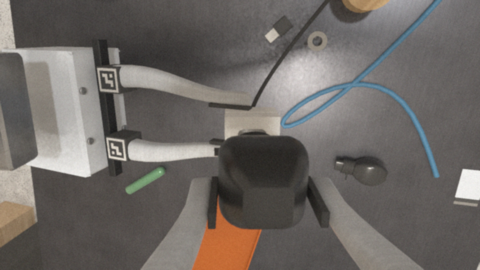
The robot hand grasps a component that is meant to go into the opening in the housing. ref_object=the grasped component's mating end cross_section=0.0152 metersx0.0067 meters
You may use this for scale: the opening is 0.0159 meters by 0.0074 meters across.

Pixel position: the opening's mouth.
(252, 135)

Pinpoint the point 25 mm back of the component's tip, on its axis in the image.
(257, 157)

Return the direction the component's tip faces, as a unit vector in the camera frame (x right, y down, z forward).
[-0.03, -0.32, 0.95]

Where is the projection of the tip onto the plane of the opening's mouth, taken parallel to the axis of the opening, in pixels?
(252, 132)

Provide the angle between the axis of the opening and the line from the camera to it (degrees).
18.4°

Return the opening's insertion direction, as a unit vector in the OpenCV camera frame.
[-0.03, -0.31, 0.95]

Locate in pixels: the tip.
(253, 138)

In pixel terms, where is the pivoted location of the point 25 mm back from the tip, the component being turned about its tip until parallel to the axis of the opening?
(257, 156)

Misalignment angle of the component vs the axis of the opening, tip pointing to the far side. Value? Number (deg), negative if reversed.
-1.1

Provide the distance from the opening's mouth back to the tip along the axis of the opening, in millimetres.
8.7 mm

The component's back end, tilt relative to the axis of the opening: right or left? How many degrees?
Left, 0.2°
